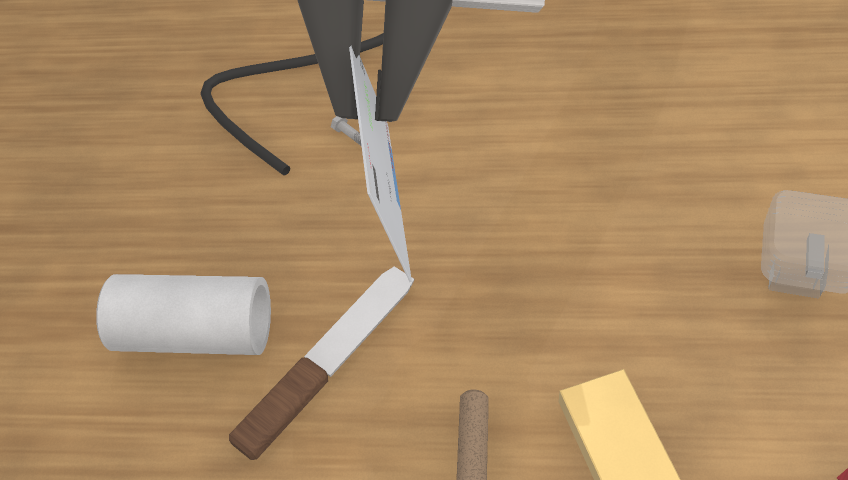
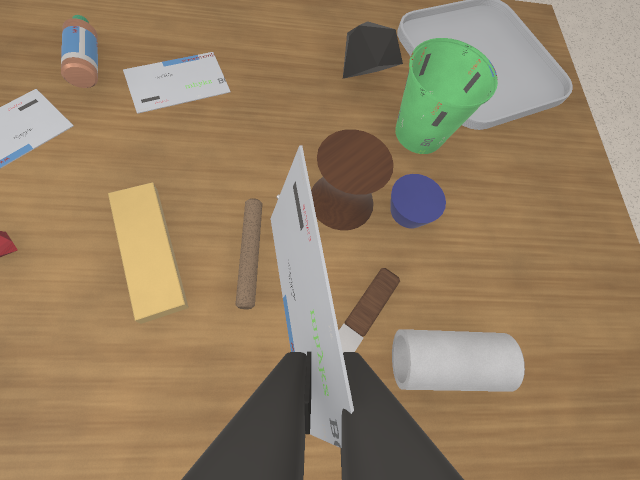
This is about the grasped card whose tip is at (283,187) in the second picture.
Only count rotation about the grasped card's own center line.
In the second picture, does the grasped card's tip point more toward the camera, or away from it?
Away
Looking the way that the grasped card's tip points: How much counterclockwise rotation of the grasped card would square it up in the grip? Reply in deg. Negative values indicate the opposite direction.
17
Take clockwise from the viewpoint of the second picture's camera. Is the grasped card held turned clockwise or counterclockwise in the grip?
Clockwise
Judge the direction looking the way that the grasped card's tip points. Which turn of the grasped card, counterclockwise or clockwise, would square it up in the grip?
Counterclockwise
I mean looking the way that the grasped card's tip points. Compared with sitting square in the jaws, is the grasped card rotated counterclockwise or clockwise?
Clockwise
